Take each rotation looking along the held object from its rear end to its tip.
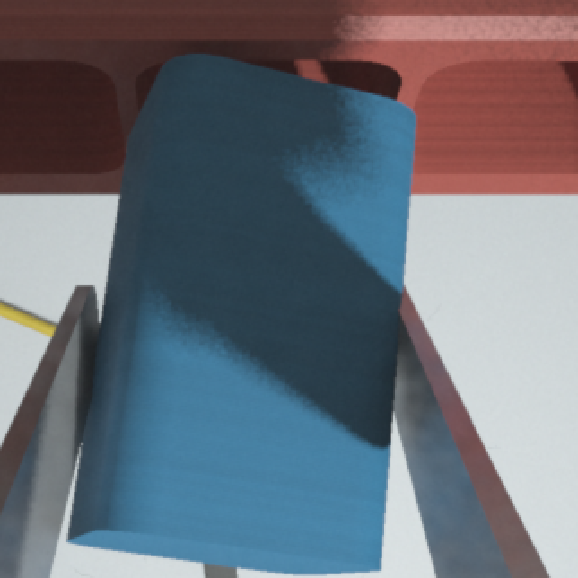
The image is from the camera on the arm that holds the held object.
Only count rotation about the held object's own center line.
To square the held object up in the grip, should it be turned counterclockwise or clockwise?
counterclockwise
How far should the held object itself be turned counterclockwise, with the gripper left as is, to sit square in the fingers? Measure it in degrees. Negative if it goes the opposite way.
16
